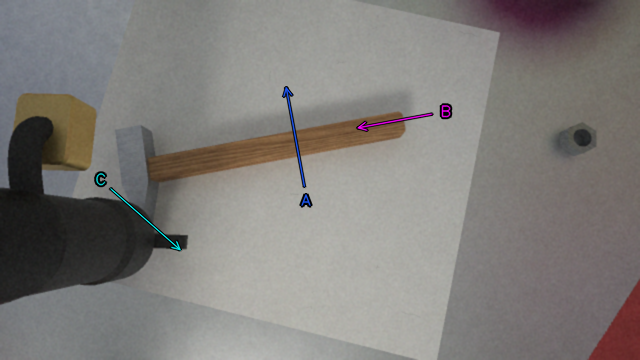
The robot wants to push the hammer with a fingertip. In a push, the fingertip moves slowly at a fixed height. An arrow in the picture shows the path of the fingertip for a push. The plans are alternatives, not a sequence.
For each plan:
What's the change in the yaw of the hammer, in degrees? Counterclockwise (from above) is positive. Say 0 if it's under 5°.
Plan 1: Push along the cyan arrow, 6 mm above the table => 13
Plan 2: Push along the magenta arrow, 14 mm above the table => 0
